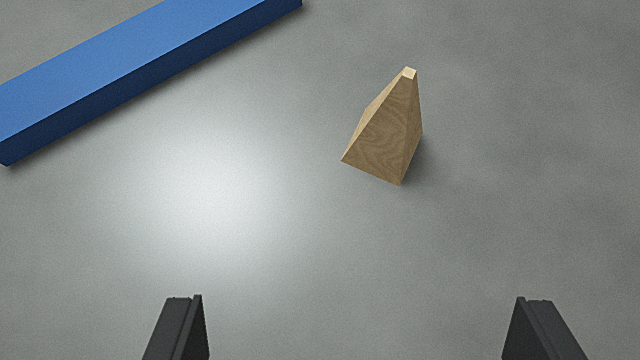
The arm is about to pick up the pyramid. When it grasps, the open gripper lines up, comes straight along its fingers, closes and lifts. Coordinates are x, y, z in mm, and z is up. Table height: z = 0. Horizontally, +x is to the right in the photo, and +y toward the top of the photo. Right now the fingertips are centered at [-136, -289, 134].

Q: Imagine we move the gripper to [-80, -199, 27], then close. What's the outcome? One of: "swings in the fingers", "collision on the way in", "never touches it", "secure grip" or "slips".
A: collision on the way in

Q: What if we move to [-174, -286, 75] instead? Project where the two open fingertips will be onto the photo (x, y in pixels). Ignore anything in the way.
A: [138, 318] and [339, 320]

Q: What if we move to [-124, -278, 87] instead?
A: [275, 292] and [487, 294]

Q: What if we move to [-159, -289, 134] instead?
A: [110, 325] and [413, 327]

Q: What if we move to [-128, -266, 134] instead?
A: [244, 229] and [528, 232]
